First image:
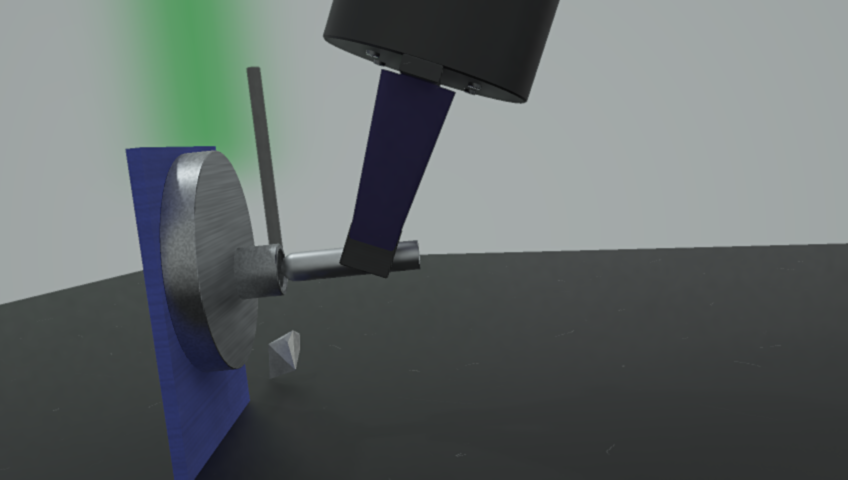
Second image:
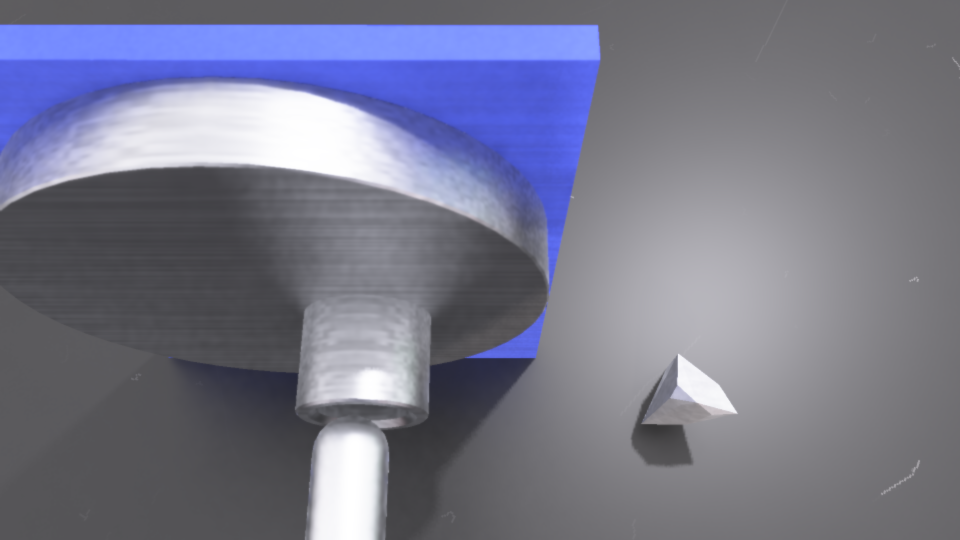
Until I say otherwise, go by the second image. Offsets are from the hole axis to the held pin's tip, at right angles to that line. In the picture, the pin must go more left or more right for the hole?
More right
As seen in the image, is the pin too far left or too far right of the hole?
Too far left
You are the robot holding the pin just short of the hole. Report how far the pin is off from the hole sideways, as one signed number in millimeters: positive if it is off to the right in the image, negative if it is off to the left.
-1 mm
